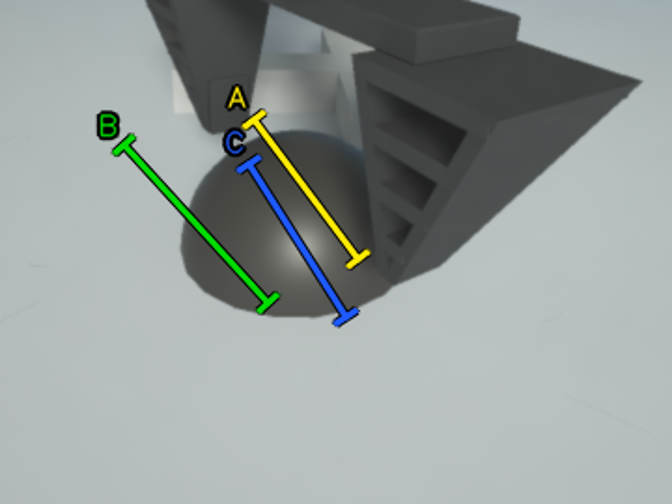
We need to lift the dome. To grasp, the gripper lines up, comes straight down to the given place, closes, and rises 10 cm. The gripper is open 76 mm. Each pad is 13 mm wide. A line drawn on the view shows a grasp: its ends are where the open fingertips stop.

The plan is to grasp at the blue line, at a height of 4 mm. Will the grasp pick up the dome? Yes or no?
Yes
